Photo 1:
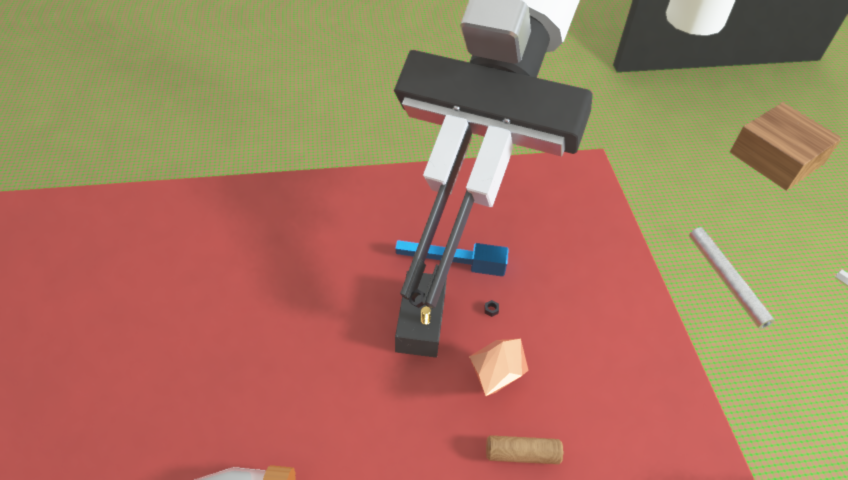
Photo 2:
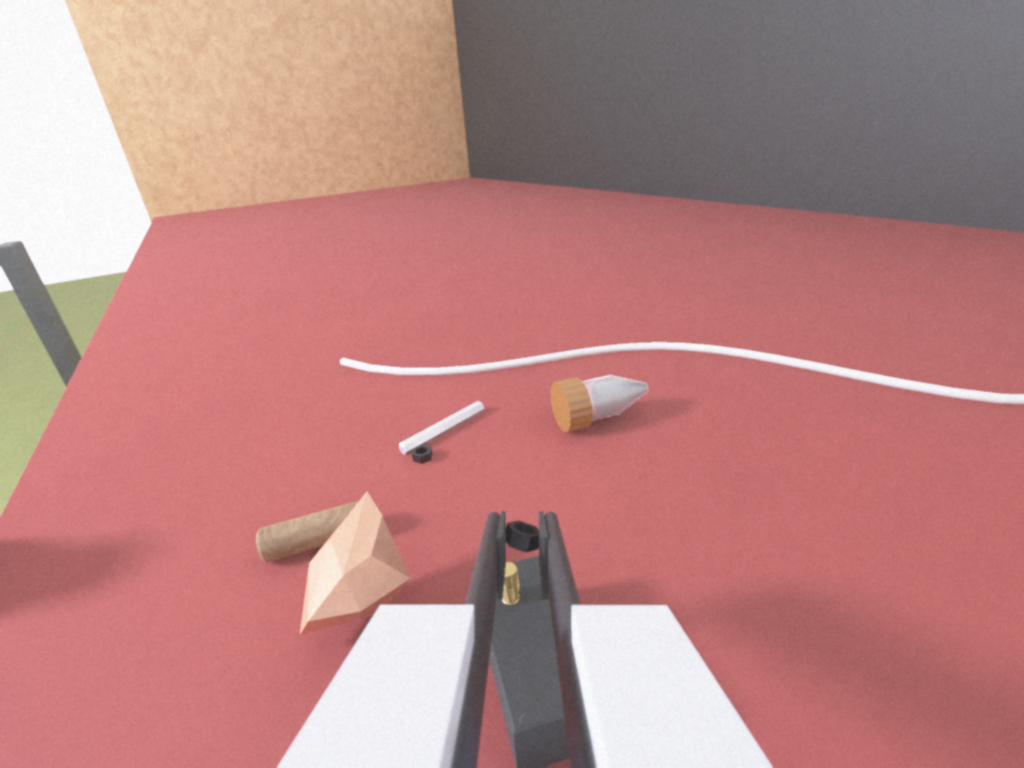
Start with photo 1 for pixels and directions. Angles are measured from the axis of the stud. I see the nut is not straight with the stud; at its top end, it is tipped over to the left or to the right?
It is tipped to the left.
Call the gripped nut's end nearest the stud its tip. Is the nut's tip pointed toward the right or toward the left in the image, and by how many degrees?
Toward the right, 24.6°
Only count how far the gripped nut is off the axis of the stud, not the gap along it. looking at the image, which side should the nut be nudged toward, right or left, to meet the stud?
right
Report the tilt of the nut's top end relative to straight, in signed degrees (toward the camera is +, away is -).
+13.1°
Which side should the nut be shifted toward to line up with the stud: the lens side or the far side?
the lens side
